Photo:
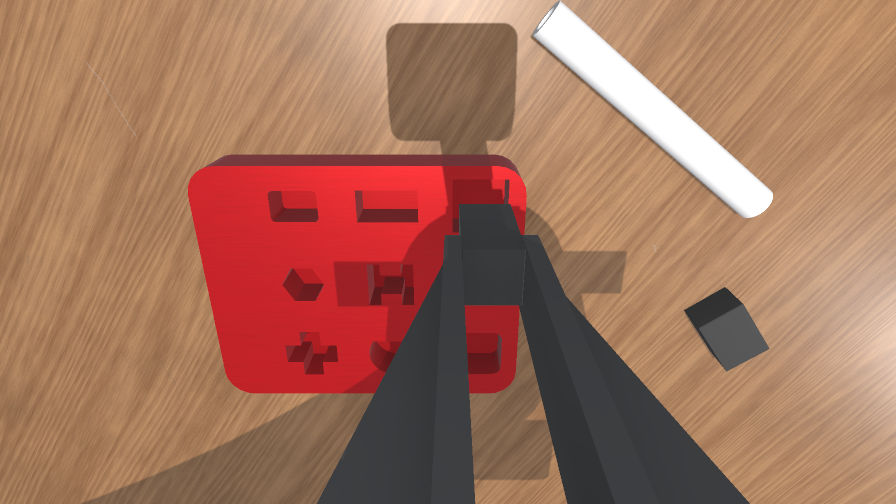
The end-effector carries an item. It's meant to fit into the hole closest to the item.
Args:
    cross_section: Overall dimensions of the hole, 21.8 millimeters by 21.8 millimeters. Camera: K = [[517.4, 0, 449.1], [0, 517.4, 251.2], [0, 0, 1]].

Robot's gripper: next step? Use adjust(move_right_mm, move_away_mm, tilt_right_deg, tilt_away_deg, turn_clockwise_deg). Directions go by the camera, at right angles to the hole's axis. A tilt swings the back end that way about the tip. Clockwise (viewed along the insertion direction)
adjust(0.0, 0.0, 0, 0, 0)
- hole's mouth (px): (480,206)
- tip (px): (484,227)
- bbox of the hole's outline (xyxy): [452, 179, 509, 232]
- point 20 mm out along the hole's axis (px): (483,224)
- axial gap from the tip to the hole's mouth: 22.9 mm
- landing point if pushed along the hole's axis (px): (480,206)
